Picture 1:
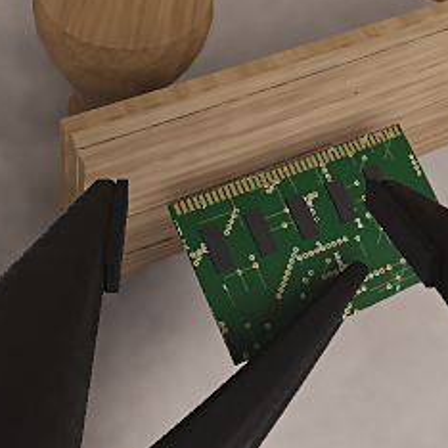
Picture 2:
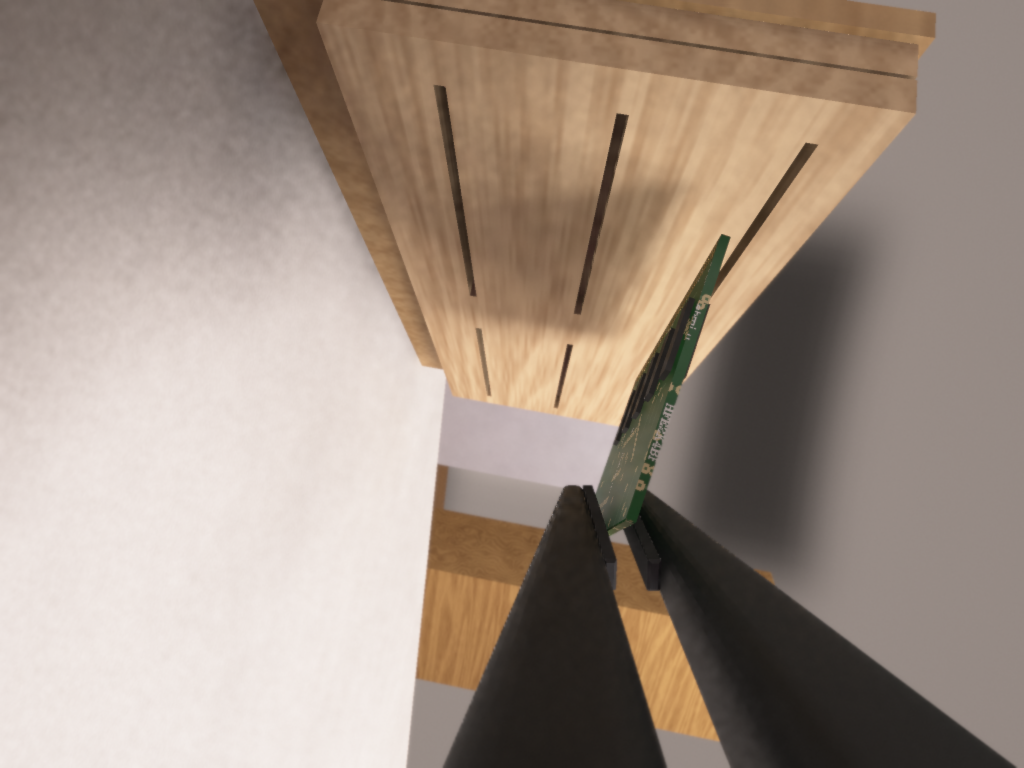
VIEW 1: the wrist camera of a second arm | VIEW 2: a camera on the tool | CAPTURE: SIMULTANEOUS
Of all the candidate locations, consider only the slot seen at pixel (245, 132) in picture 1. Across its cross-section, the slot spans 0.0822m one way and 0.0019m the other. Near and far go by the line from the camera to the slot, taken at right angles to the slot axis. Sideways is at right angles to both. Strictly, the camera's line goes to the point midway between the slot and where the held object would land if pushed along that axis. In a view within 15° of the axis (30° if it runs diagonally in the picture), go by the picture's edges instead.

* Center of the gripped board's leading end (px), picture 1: (291, 162)
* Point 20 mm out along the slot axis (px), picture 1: (277, 186)
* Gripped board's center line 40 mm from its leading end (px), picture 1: (347, 282)
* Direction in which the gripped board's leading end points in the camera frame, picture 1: [-0.36, -0.84, 0.41]
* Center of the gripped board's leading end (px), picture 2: (671, 326)
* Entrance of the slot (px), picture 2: (729, 264)
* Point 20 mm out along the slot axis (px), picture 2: (719, 355)
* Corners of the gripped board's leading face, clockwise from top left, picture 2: (718, 238), (727, 241), (642, 378), (637, 376)
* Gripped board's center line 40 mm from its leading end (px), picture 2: (612, 496)
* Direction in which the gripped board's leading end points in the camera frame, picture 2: [0.36, -0.89, 0.26]
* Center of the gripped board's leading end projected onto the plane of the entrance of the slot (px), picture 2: (676, 282)
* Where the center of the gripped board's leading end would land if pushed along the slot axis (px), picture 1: (274, 135)
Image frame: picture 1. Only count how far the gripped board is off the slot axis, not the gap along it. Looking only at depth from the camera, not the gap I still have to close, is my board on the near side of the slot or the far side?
It's on the far side.
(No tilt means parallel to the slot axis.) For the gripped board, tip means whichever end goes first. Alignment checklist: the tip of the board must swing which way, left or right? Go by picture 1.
left
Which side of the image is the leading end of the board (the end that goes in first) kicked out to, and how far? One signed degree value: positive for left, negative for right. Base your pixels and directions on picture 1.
-6°
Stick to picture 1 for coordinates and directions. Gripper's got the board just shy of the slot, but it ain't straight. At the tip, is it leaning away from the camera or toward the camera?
Toward
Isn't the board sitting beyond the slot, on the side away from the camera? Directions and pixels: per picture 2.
Yes
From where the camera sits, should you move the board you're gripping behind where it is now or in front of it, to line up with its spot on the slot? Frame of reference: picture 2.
In front
